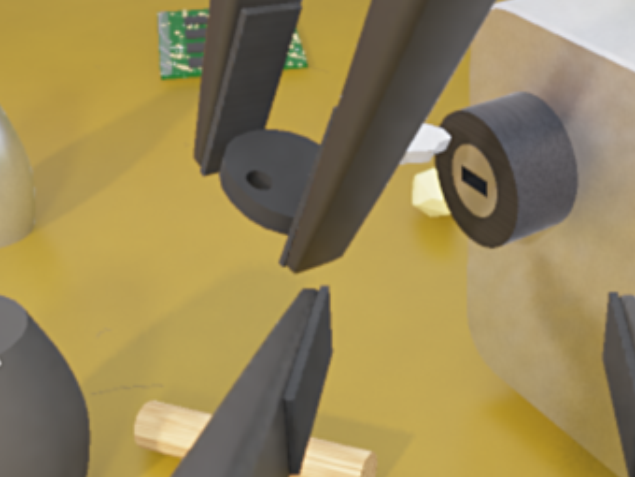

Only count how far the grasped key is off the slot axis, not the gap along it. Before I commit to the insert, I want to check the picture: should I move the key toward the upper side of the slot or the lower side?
Move it toward the lower side in the picture.

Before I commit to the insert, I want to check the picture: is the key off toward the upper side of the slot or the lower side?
It's off toward the upper side in the picture.

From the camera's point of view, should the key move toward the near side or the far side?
Toward the far side.

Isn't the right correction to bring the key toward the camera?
No

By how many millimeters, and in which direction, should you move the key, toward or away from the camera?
6.3 mm away from the camera

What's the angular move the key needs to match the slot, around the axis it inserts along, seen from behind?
21 degrees counterclockwise

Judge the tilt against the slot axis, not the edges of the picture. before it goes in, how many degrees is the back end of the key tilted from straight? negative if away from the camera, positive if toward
+14°

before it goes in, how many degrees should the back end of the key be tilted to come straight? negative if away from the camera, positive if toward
-14°

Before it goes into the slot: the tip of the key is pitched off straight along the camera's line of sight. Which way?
Away from the lens

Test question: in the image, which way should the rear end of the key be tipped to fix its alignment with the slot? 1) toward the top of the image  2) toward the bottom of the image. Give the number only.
2

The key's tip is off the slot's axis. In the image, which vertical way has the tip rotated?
Down

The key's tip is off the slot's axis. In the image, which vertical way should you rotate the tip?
Up
